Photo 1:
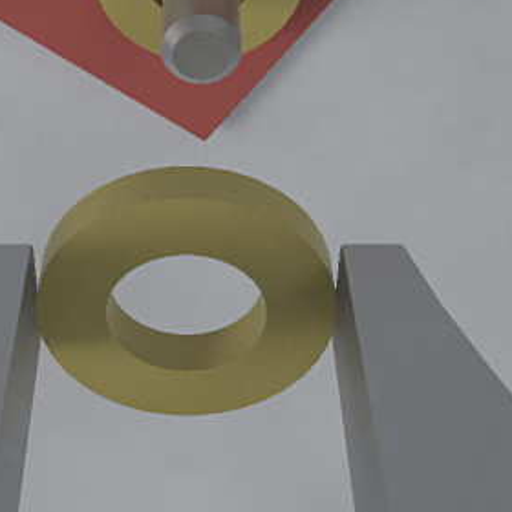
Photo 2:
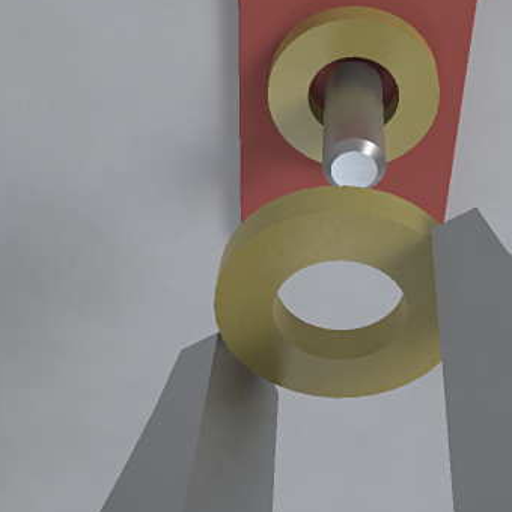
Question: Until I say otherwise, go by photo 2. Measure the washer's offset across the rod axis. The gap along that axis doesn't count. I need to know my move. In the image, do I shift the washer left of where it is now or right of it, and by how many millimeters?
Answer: Right of it, 2 mm

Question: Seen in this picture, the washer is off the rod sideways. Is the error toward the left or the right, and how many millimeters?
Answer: Toward the left, 2 mm

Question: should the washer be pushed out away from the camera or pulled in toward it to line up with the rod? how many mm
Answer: pushed out away from the camera, 7 mm
